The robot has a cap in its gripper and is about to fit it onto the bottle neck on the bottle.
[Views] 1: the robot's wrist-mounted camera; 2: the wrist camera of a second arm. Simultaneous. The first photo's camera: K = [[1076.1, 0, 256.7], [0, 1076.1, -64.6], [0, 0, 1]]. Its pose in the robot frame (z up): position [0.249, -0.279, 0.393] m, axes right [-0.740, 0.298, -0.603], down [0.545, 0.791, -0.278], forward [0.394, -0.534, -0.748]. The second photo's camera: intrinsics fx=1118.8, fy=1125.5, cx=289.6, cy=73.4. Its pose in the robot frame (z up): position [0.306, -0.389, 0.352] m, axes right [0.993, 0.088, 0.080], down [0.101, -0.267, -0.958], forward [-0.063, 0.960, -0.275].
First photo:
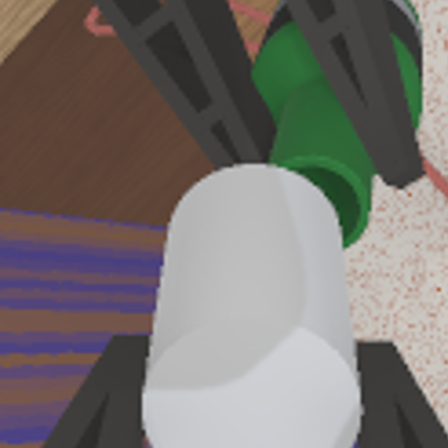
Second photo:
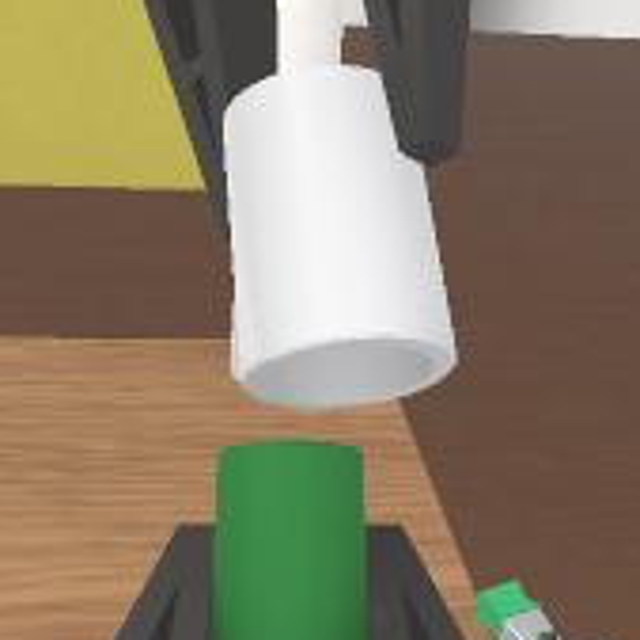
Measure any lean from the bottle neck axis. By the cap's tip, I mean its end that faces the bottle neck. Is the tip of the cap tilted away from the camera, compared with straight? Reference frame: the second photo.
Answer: No

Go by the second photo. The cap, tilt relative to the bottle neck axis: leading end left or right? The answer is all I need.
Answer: right

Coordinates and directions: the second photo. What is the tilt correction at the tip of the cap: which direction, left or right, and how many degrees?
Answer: Left, 6°

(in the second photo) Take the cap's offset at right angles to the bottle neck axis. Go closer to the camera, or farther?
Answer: Farther.

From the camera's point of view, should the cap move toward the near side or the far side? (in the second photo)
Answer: Toward the far side.

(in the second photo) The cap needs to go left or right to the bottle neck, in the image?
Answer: Left
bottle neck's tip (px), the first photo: (314, 207)
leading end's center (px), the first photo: (254, 240)
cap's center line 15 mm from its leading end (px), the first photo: (252, 339)
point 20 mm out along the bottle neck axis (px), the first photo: (291, 330)
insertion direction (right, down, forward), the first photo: [0.15, -0.27, 0.95]
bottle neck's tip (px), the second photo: (290, 452)
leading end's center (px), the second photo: (349, 376)
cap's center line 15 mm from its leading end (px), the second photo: (328, 203)
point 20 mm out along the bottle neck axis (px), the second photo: (290, 209)
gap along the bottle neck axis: 5 mm
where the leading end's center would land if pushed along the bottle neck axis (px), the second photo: (351, 446)
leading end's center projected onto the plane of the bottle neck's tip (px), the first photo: (262, 212)

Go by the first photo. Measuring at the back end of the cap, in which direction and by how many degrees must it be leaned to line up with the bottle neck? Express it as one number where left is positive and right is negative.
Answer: +8°

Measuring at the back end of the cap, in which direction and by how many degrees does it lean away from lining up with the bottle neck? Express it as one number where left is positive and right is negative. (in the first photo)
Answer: -8°
